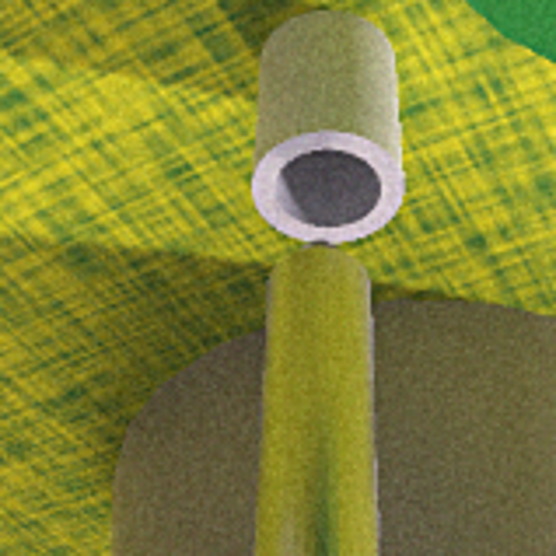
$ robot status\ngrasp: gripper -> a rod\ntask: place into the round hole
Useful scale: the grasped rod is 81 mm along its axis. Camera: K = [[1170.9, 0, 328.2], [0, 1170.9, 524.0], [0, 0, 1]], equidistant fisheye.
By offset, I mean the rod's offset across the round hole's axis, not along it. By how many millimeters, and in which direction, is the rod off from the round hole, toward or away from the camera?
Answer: 1 mm toward the camera
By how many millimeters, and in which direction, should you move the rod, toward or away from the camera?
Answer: 1 mm away from the camera
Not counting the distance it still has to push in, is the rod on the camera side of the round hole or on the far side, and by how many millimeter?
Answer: On the camera side, 1 mm.
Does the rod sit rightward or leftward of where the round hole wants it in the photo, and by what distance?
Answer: Leftward, 1 mm
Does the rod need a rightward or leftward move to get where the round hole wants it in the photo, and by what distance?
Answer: Rightward, 1 mm
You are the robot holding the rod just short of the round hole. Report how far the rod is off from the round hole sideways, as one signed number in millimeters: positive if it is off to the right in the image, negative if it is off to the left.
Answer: -1 mm
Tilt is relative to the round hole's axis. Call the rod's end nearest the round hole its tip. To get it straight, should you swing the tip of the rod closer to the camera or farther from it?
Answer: closer
